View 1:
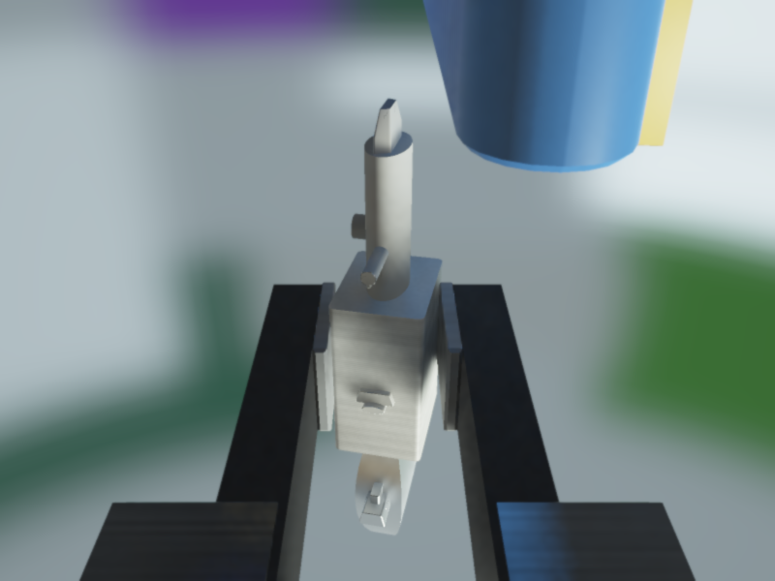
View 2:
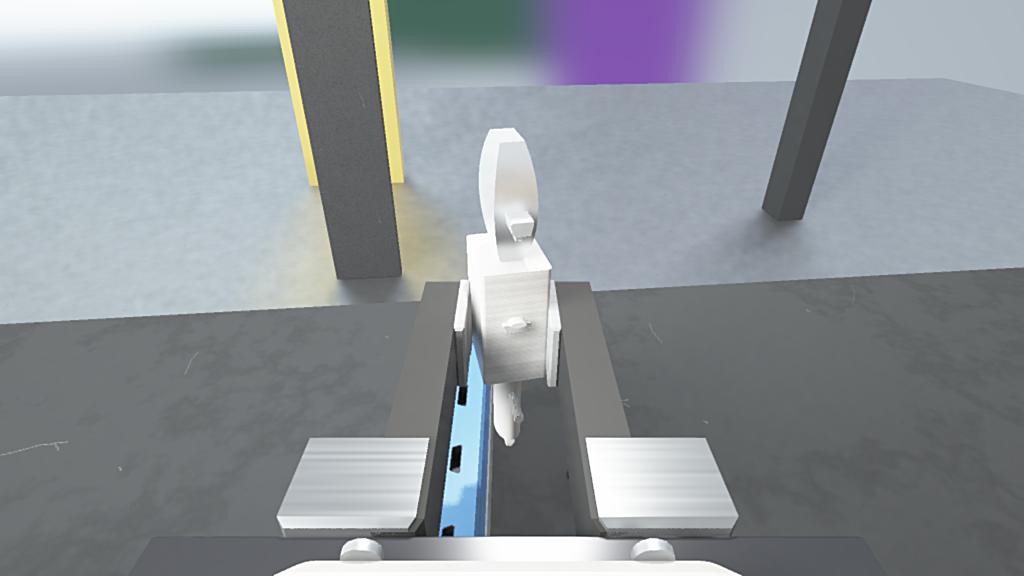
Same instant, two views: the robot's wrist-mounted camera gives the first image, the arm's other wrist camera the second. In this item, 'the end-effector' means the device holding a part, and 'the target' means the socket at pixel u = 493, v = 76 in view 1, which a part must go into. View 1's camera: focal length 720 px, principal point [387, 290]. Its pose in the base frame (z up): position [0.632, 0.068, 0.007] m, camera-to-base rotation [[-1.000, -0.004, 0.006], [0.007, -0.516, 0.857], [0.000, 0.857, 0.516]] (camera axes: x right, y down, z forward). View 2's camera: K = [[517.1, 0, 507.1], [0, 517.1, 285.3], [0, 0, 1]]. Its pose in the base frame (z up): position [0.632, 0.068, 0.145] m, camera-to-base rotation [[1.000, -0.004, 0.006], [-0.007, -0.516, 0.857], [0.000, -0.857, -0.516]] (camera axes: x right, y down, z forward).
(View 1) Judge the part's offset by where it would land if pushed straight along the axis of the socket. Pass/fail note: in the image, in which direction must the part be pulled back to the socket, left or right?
Right
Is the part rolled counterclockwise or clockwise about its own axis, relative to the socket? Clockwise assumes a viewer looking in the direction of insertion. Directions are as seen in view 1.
Counterclockwise
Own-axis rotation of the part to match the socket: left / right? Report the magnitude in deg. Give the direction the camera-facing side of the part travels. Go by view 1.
Right, 12°
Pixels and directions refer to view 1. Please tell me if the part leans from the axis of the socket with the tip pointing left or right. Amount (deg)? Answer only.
0°
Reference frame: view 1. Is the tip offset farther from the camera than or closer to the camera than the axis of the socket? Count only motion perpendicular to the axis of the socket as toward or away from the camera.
Farther
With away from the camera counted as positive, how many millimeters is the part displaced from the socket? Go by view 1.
1.9 mm
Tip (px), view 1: [388, 103]
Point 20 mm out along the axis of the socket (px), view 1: [483, 214]
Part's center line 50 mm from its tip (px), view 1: [388, 387]
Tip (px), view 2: [507, 438]
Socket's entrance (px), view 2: [455, 458]
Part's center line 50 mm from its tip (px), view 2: [506, 279]
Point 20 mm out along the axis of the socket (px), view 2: [451, 403]
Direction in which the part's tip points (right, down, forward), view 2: [0.00, 0.86, 0.52]
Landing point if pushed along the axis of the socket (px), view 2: [507, 450]
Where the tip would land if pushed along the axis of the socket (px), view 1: [388, 71]
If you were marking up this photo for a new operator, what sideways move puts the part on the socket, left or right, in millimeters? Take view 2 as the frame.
Left, 14.0 mm
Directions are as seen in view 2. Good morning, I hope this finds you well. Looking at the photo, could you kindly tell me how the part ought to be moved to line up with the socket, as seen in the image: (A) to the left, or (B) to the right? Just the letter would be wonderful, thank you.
A
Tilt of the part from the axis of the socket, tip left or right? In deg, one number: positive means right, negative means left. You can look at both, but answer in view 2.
0
